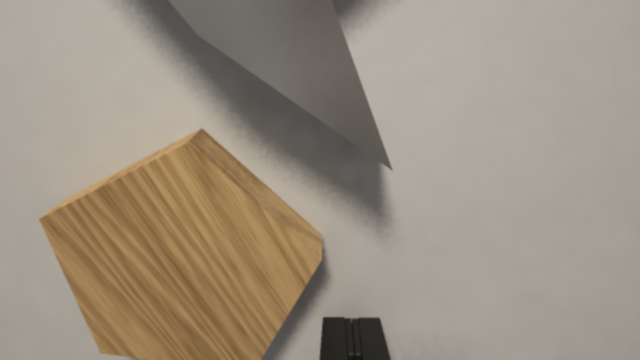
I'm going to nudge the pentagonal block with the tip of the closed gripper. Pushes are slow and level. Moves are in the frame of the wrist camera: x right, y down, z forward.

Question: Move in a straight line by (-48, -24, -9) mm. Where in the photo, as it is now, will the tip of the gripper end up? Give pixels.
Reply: (189, 260)

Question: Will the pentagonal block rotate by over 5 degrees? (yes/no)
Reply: no
